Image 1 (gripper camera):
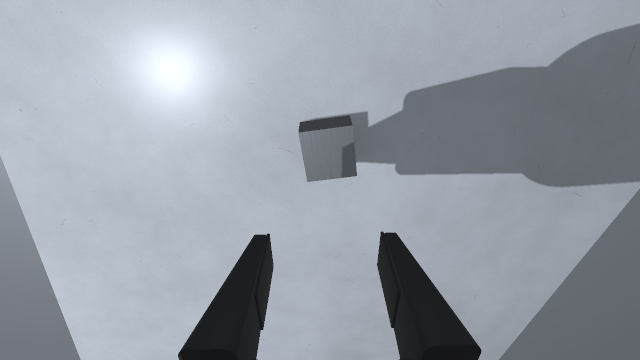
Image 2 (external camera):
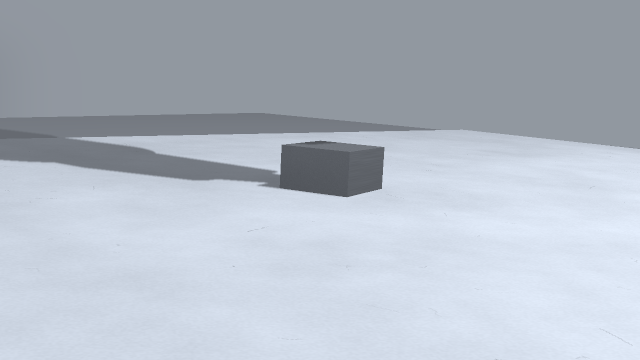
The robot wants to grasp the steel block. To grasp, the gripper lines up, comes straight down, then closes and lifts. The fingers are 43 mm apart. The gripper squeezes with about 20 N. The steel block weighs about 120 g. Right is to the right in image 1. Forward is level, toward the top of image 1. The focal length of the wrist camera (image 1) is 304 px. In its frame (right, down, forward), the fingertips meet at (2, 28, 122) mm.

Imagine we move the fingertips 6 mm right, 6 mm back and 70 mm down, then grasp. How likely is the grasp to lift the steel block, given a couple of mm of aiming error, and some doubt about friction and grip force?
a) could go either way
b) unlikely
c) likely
c

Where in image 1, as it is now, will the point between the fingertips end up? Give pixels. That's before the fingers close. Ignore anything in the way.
(332, 176)

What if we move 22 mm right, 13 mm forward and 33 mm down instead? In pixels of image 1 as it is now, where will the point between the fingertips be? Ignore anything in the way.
(370, 180)

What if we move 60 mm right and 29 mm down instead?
(446, 206)

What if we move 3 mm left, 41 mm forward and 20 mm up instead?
(318, 189)

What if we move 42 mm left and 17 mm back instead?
(228, 280)

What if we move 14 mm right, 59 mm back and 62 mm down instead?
(343, 251)

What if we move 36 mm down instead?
(323, 199)

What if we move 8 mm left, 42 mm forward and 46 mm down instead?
(305, 110)
